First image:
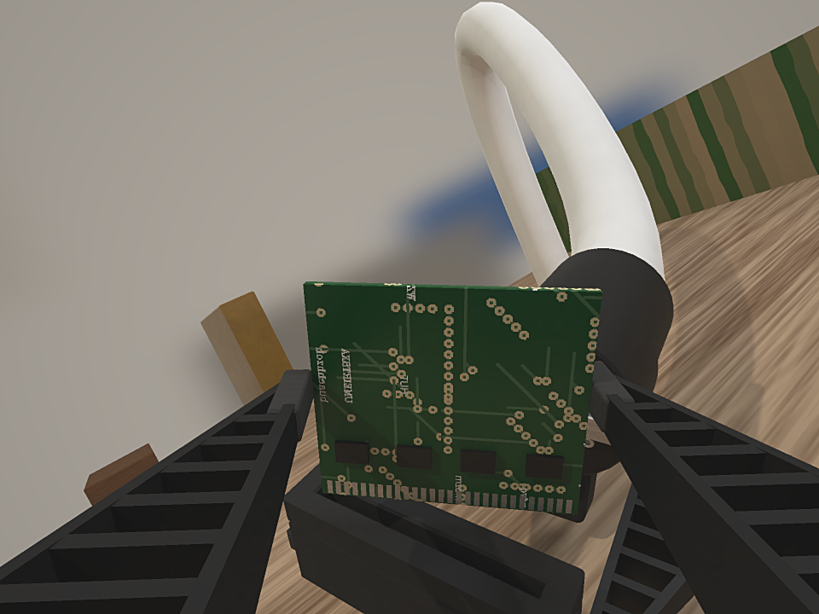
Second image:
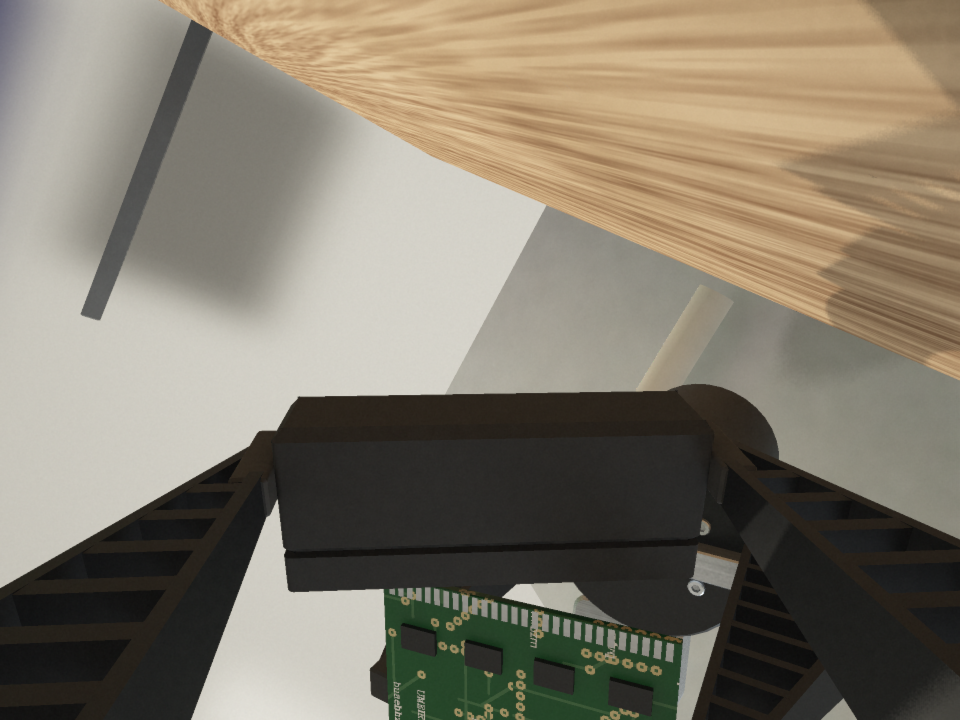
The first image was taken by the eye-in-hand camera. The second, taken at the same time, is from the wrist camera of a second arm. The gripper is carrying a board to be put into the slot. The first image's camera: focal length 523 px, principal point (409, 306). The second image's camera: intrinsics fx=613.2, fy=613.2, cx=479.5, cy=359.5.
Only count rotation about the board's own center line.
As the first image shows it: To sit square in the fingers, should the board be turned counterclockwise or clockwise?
counterclockwise
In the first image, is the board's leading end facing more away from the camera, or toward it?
away
